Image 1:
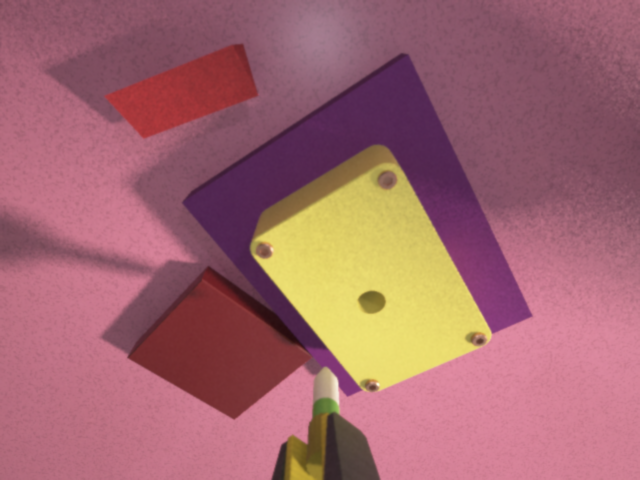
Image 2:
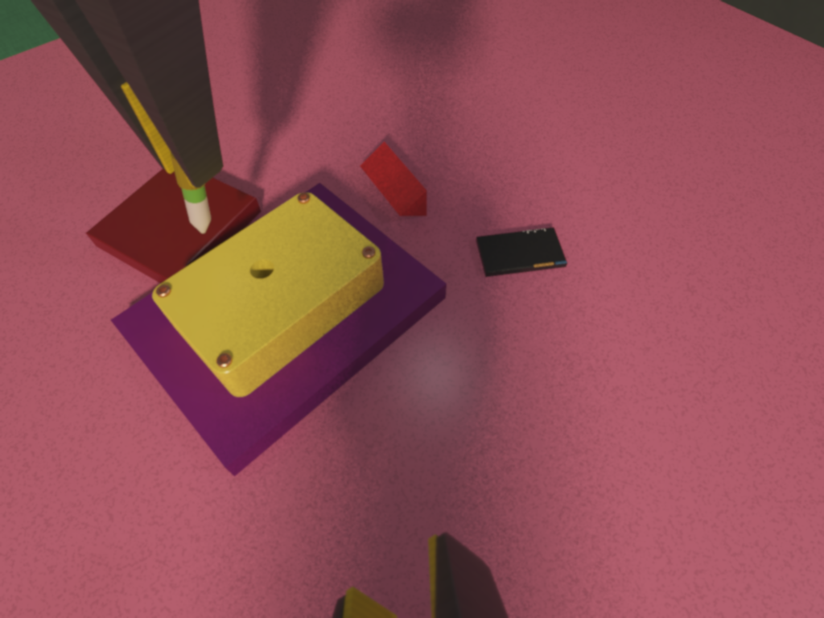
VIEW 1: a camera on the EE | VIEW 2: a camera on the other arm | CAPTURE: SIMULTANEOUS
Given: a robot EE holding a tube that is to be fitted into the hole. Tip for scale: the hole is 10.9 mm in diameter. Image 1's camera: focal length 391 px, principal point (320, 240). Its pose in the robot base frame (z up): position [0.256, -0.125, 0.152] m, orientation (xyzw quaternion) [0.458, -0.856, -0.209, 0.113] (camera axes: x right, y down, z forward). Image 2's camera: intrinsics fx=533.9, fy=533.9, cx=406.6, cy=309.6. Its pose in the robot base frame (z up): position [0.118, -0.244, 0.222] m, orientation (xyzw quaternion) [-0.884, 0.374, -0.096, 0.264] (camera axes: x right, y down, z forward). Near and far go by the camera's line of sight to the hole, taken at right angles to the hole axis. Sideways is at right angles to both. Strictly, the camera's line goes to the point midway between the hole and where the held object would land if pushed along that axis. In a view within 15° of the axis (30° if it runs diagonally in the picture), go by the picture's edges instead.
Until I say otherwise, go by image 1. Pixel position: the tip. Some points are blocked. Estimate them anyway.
(325, 369)
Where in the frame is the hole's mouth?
(371, 302)
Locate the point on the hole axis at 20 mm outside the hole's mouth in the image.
(378, 338)
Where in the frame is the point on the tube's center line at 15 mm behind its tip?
(325, 396)
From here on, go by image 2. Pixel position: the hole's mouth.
(262, 269)
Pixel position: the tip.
(203, 231)
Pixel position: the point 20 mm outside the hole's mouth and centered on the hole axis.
(249, 240)
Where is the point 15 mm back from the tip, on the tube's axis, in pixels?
(197, 206)
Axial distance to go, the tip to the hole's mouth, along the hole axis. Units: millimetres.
12 mm
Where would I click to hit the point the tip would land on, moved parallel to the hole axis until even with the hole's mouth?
(212, 248)
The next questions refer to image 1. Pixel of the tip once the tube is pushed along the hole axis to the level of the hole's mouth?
(325, 347)
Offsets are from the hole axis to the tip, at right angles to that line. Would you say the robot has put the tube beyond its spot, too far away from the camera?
Yes
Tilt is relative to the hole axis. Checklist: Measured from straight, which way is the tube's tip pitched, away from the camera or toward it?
The tip is pitched 11° away from the camera.
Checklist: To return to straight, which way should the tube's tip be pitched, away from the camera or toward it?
The tip should be pitched 11° toward the camera.
